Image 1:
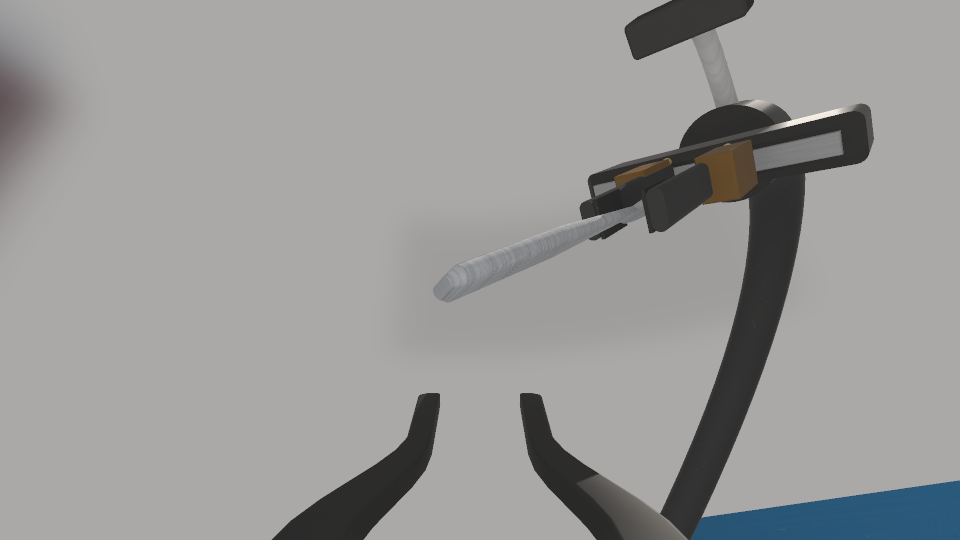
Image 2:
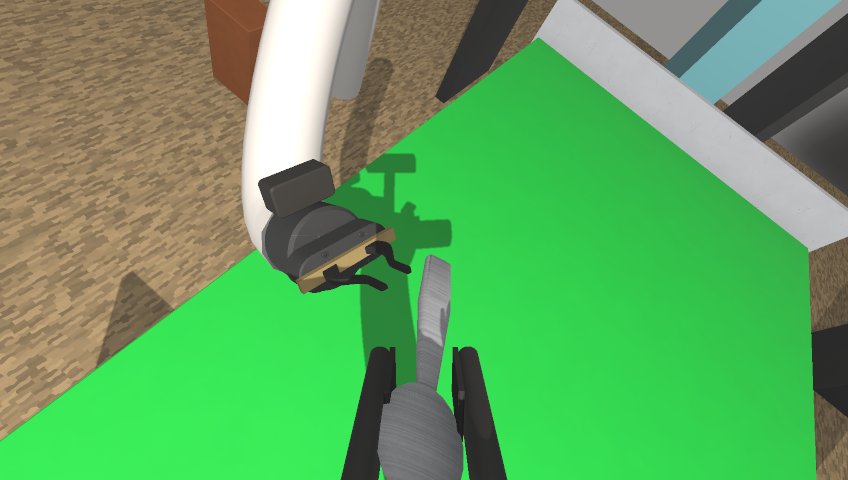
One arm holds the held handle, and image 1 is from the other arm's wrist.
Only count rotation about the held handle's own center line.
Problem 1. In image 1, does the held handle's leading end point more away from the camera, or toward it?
Toward
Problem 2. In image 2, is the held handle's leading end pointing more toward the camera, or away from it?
Away
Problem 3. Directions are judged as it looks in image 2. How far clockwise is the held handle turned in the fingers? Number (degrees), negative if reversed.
28
